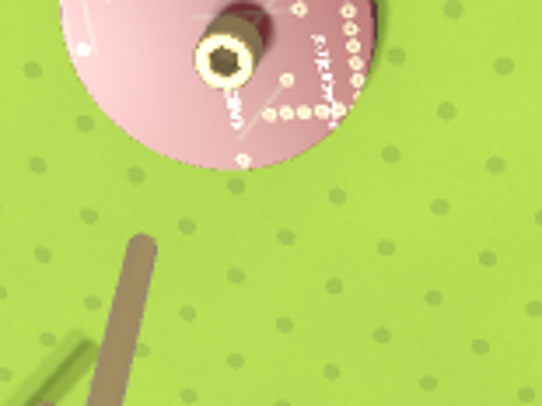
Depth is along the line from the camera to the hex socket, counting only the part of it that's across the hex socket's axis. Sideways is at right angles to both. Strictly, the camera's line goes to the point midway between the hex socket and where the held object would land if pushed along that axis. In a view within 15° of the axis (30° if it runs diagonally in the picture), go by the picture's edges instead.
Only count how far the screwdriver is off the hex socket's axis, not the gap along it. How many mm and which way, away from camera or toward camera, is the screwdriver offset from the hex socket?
6.0 mm away from the camera.
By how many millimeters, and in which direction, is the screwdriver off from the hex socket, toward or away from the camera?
6.0 mm away from the camera
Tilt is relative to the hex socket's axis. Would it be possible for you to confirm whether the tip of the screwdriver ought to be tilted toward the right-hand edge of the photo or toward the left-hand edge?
It ought to be tilted toward the right-hand edge.
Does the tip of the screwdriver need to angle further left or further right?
Further right
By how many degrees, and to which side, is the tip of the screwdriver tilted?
6° to the left
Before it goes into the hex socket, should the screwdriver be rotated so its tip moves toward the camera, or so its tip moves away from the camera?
It should be rotated so its tip moves toward the camera.
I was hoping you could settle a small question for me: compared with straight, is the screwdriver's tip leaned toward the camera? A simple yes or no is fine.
No
